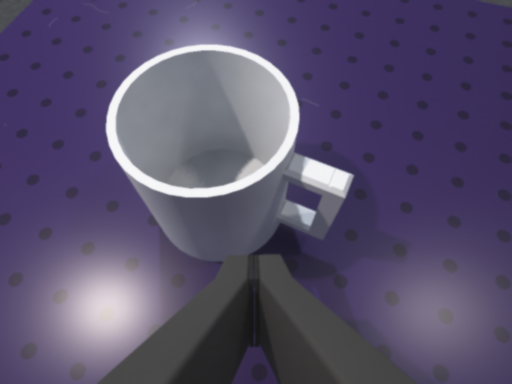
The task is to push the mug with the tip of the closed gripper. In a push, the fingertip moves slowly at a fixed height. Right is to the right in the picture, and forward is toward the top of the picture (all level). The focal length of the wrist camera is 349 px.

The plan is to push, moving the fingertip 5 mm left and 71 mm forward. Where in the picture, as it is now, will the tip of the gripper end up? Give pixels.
(242, 129)

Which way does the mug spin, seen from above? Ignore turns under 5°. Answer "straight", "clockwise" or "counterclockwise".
counterclockwise

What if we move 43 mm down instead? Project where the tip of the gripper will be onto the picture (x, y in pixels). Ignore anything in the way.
(254, 304)

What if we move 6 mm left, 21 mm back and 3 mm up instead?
(235, 347)

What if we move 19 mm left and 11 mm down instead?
(206, 290)

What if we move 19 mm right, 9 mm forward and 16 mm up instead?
(310, 249)
